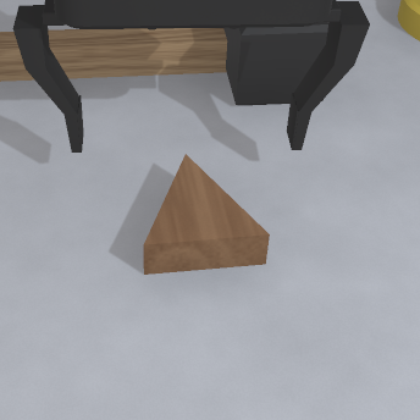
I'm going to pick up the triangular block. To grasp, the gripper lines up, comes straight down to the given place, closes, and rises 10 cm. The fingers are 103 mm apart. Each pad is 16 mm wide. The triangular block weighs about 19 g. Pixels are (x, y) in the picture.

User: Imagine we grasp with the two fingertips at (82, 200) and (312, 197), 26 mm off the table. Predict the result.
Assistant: A finger catches its edge, and pushes it aside.
